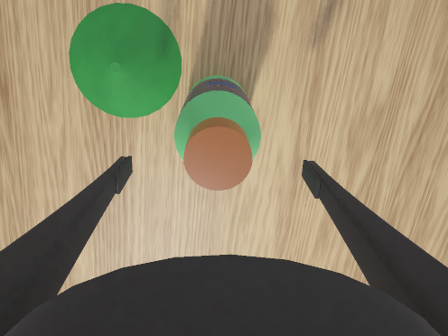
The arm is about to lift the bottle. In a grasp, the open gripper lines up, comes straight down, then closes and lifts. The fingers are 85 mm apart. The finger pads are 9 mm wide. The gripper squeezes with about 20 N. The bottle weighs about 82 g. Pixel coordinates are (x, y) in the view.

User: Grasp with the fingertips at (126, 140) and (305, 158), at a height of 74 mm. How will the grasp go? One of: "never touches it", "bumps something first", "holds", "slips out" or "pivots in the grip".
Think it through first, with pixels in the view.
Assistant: Way in: clear.
The fingers overlap it by 21 mm from their tips.
Width at the pads: 33 mm
Once gripped, the pads press on it about 30° from head-on.
Weight: about 82 g
Center of mass: (217, 123), 4 mm horizontally from the middle of where it's gripped
The pads can hold that.
Answer: holds
